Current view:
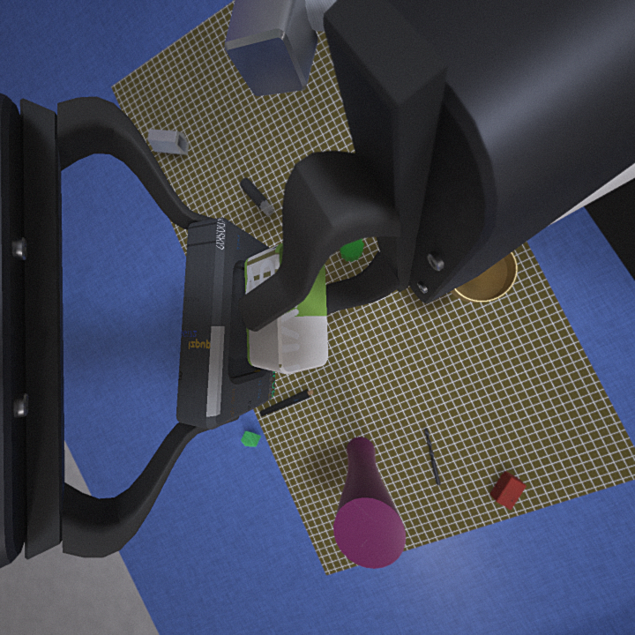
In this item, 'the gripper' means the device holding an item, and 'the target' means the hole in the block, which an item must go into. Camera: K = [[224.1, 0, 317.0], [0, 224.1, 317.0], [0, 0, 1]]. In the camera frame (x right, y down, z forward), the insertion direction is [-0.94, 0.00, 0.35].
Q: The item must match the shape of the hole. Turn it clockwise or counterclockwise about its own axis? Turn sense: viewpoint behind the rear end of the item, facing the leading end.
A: clockwise
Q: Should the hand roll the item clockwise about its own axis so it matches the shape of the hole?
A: yes
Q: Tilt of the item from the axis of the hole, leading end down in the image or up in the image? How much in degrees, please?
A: 2° down
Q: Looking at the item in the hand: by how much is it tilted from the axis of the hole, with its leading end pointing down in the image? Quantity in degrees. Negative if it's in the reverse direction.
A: 2
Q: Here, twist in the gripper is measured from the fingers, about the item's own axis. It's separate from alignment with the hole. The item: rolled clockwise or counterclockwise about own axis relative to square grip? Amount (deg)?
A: 4° counterclockwise
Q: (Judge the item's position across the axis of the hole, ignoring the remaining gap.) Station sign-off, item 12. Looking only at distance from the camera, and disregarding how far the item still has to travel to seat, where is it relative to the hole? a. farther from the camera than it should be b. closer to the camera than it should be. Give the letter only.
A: a
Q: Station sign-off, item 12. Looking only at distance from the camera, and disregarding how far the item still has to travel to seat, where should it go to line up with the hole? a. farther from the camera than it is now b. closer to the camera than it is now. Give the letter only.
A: b
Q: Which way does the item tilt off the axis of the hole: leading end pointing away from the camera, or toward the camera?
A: away
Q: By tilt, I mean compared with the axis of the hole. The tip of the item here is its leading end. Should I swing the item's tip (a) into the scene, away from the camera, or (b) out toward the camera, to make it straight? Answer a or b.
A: b
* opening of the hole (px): [253, 322]
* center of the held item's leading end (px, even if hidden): [270, 311]
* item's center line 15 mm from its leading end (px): [292, 309]
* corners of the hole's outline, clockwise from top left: [237, 262], [271, 277], [267, 371], [231, 381]
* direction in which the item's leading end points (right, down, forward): [-0.70, 0.03, 0.71]
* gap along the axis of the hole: 6.4 mm
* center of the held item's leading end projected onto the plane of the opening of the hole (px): [257, 311]
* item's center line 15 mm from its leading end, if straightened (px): [302, 311]
